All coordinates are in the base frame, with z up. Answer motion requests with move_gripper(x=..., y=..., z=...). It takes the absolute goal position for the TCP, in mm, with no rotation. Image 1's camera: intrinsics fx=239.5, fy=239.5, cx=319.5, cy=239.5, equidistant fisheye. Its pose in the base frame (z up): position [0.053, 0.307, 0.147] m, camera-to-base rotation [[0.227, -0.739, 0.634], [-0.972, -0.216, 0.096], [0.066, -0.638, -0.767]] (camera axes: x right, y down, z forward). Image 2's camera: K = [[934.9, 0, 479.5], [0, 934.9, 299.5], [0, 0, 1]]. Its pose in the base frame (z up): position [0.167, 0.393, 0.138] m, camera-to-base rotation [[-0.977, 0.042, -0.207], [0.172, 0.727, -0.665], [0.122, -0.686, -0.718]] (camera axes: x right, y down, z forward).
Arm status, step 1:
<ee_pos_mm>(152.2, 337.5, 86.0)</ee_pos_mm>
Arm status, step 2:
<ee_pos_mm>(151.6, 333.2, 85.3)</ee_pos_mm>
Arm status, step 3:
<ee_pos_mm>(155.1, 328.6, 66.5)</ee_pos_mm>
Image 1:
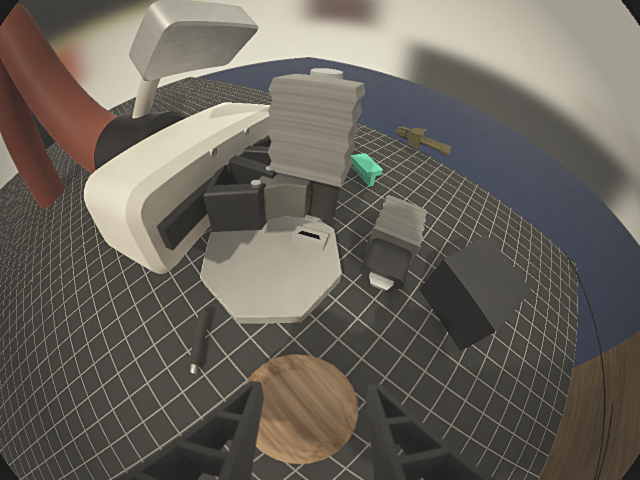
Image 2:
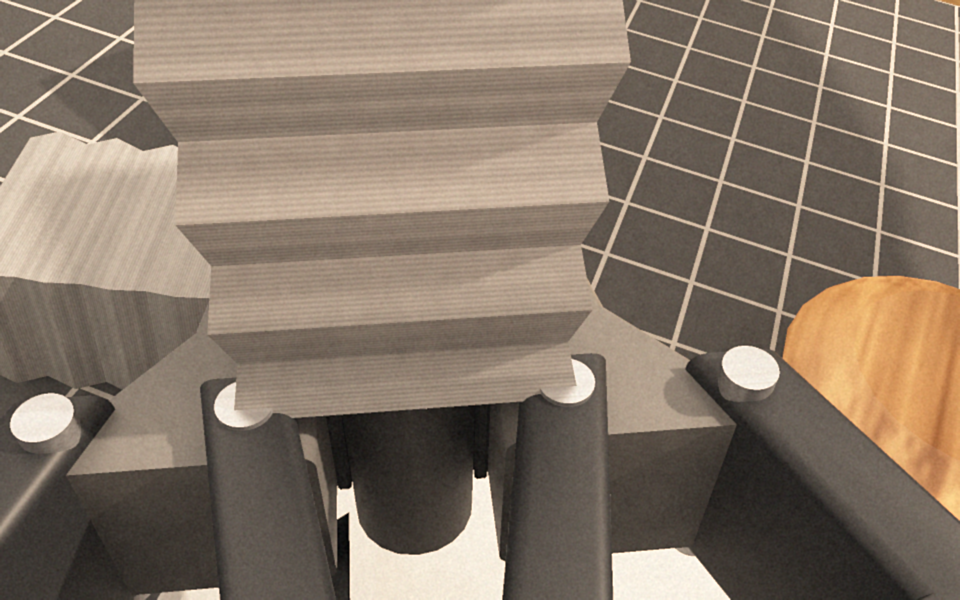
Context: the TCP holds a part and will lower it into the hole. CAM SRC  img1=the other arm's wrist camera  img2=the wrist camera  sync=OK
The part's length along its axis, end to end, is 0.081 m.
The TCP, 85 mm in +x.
move_gripper(x=240.1, y=328.6, z=66.5)
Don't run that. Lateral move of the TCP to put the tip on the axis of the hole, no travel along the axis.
move_gripper(x=163.8, y=328.5, z=66.5)
